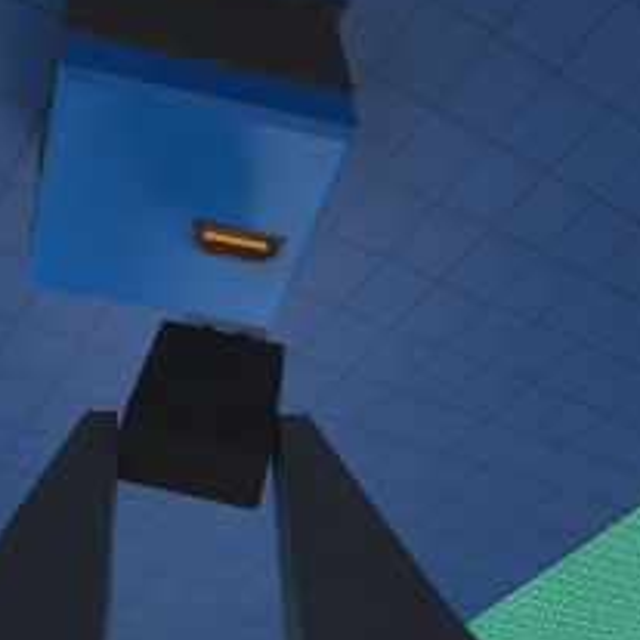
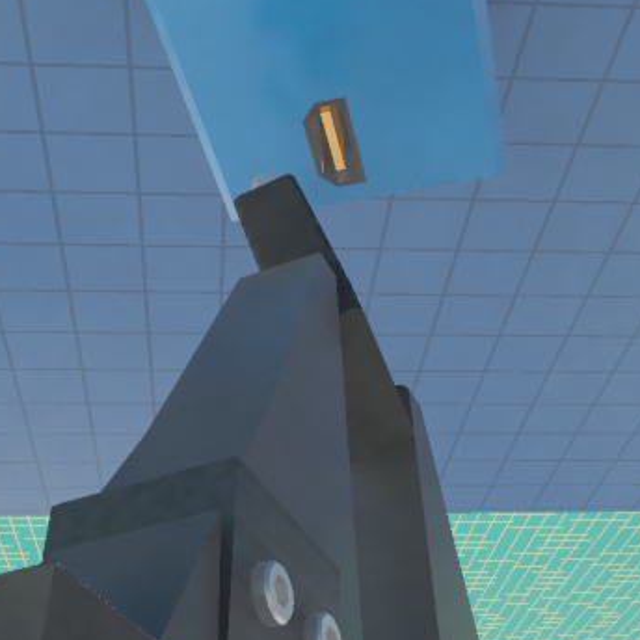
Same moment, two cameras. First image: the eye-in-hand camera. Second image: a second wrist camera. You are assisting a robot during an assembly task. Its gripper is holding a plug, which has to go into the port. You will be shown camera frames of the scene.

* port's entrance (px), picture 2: [333, 145]
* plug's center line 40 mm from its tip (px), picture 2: [347, 373]
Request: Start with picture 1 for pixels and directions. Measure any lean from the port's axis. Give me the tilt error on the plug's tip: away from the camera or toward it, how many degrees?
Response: Away from the camera, 19°
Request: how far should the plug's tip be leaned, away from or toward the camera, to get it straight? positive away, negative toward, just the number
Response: -19°
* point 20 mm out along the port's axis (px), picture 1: [242, 322]
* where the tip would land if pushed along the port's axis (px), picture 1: [222, 281]
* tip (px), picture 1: [225, 331]
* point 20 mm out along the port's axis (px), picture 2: [337, 239]
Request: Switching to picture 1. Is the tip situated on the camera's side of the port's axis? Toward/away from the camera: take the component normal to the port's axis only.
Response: no
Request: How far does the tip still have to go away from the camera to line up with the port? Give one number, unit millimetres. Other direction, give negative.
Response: -8.2
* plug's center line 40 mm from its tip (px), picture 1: [192, 455]
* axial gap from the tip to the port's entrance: 13.1 mm
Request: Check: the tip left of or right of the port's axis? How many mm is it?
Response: left, 2.9 mm
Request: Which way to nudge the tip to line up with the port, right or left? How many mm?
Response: right, 2.9 mm
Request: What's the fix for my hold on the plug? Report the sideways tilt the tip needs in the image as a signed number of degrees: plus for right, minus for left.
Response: -7°
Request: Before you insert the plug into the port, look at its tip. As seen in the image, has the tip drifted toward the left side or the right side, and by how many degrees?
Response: The right side, 7 degrees
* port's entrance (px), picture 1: [236, 243]
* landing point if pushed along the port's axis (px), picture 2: [276, 155]
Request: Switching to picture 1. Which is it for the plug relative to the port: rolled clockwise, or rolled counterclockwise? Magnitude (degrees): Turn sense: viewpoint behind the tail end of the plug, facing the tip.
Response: counterclockwise, 6°
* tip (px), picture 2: [275, 216]
